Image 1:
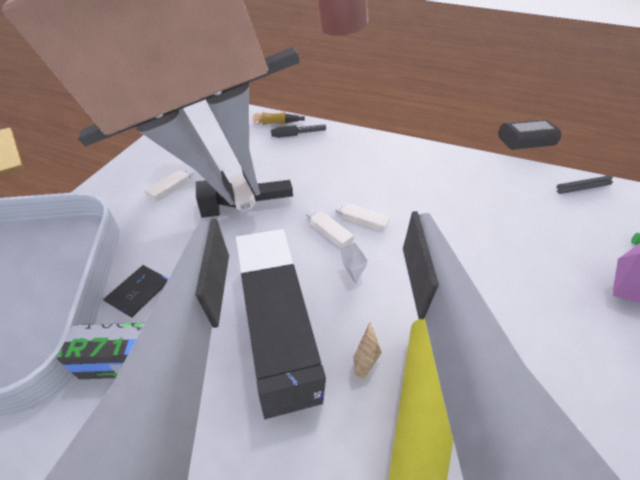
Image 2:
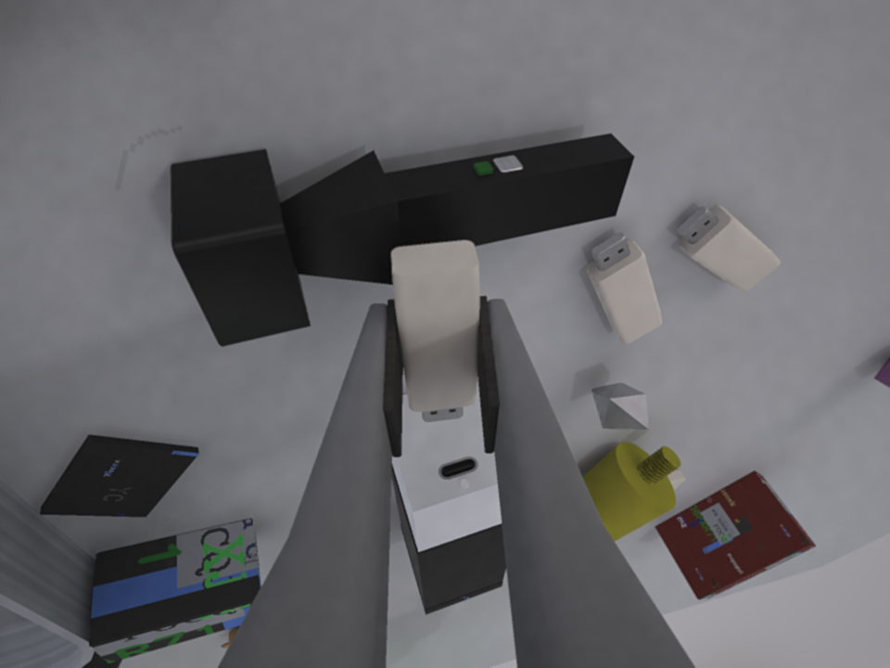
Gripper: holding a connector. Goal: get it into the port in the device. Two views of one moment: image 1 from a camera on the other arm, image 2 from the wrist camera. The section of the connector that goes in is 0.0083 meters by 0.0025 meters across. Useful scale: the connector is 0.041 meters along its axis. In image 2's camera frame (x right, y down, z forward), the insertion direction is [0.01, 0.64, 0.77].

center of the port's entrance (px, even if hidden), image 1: (259, 240)
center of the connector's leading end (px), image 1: (246, 210)
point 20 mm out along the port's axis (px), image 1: (254, 219)
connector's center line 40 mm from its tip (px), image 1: (240, 177)
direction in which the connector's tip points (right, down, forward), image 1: [0.26, 0.68, -0.69]
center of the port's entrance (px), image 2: (458, 467)
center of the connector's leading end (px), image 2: (442, 415)
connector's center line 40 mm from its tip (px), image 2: (434, 262)
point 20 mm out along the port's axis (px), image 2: (459, 426)
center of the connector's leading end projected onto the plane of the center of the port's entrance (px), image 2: (443, 477)
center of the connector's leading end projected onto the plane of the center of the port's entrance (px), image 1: (252, 240)

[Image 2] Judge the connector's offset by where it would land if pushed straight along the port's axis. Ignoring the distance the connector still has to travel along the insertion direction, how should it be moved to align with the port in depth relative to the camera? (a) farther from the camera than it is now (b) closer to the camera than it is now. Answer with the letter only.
a

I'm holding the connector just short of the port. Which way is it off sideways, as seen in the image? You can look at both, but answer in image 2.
Left.

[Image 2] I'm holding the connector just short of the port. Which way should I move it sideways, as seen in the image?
Right.

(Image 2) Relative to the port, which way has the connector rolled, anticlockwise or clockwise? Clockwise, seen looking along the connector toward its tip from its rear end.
clockwise

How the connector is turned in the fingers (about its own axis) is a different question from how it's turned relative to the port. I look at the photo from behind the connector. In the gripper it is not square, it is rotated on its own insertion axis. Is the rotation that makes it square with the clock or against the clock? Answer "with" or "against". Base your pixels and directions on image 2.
with

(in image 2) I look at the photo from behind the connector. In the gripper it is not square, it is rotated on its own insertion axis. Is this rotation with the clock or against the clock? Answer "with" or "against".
against

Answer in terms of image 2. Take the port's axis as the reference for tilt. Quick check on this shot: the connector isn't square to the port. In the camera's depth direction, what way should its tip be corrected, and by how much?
Away from the camera, 2°

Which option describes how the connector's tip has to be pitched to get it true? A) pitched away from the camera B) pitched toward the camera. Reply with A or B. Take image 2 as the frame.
A

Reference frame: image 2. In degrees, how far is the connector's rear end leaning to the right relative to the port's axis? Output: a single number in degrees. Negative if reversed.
-1

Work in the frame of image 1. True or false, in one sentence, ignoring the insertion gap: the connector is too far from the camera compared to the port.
False, it is not too far from the camera.

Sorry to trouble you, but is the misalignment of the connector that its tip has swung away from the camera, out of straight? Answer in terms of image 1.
No
